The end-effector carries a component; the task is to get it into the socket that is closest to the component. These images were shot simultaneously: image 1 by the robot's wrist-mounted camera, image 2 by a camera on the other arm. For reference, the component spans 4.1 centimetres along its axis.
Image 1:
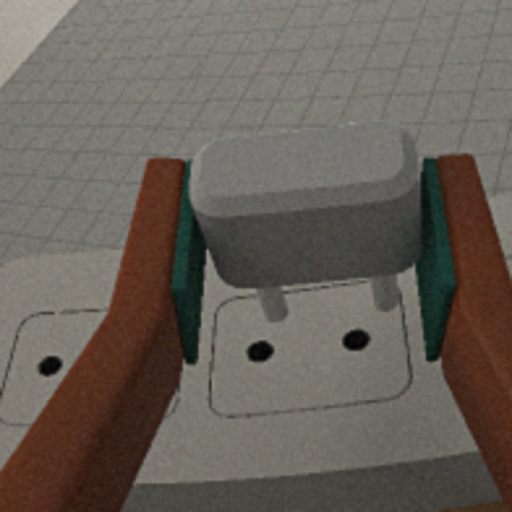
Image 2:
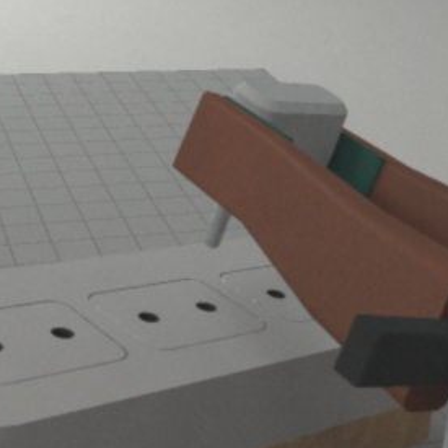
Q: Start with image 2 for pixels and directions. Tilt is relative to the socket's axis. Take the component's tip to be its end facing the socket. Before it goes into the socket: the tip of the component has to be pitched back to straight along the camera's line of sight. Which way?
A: Toward the lens

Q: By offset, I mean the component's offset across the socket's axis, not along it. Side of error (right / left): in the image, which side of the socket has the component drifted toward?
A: Right

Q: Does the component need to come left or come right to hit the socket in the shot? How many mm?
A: Left, 11.0 mm

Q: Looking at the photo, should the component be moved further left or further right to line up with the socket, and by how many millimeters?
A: Further left, 11.0 mm

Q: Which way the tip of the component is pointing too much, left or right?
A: It points too much to the left.

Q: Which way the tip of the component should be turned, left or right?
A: It should be turned to the right.

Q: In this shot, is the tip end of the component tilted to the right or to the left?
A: It's tilted to the left.
